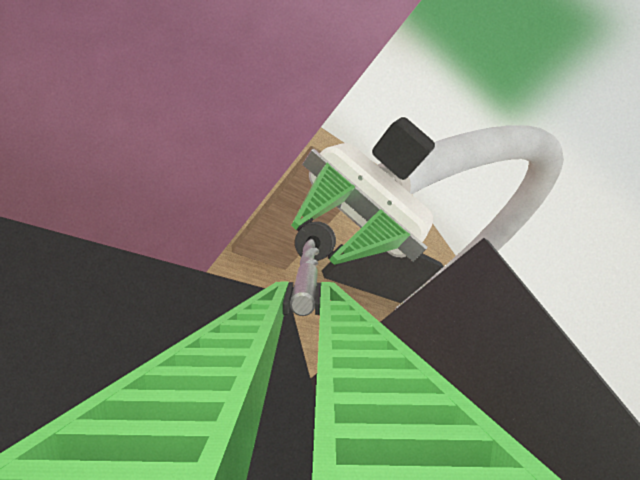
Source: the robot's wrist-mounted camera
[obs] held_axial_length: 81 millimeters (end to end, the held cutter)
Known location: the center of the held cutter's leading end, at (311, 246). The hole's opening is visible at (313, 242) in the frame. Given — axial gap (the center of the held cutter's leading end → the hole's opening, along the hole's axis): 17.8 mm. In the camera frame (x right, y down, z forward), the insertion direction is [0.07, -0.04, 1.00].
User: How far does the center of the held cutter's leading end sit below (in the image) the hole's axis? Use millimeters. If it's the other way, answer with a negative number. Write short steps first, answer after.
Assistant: Leading end at (311, 246), hole at (313, 242)
Gap along the axis ≈ 17.8 mm
Pushed straight in, it lands at (314, 244)
Its miss has a component of 1.8 px toward the bottom of the picture
Scale that way ≈ 1.67 px/mm
Offset = 1.8 / 1.67 = 1.1 mm
Final answer: 1.1
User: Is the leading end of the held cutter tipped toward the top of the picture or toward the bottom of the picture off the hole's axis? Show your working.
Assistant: Leading end at (311, 246)
50 mm back along its center line: (307, 275)
If it were straight, that would be at (300, 255)
The difference has a component of 20.9 px toward the bottom of the picture
At about 2.4 px/mm, that's 20.9 / 2.4 = 8.7 mm
Its tail end leans asin(8.7 / 50) = 10° that way, so its leading end points toward the top of the picture
Final answer: up
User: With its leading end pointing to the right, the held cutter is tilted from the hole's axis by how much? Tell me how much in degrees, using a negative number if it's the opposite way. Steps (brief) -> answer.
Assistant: Leading end at (311, 246)
50 mm back along its center line: (307, 275)
If it were straight, that would be at (300, 255)
The difference has a component of 6.8 px to the right
At about 2.39 px/mm, that's 6.8 / 2.39 = 2.8 mm
Its tail end leans asin(2.8 / 50) = 3° that way, so its leading end points to the left
Final answer: -3
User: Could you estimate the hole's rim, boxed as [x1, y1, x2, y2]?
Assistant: [305, 235, 320, 250]
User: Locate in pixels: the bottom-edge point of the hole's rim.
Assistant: (313, 250)
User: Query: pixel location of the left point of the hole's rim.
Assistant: (305, 242)
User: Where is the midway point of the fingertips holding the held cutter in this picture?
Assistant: (305, 287)
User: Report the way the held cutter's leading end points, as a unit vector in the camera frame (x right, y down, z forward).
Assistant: [0.02, -0.22, 0.98]
